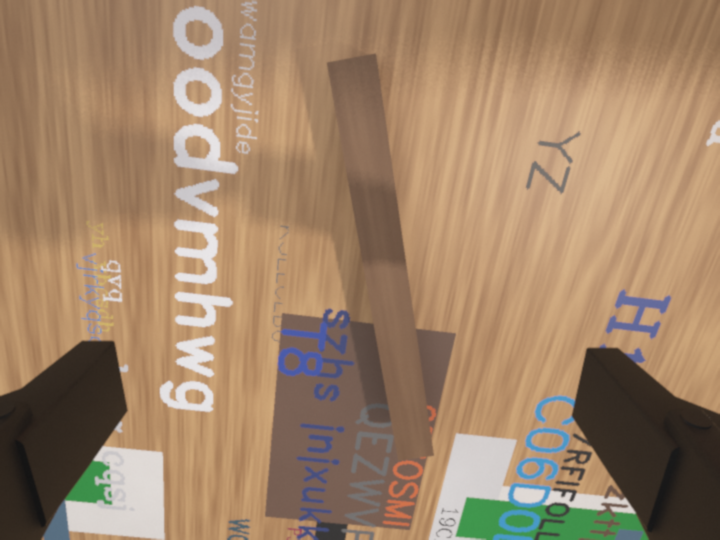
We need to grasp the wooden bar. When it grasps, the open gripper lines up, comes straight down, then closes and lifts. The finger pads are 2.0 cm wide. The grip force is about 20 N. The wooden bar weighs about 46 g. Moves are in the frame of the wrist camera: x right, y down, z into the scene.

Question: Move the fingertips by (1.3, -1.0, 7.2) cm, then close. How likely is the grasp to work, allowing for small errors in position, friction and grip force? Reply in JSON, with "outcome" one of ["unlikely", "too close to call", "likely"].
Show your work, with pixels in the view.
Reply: Open fingertips: (248, 308) and (527, 312)
Their height above the table: 3.5 cm
Way in: clear.
Between the pads: nothing. They close 0.9 cm short of it.
Answer: {"outcome": "unlikely"}
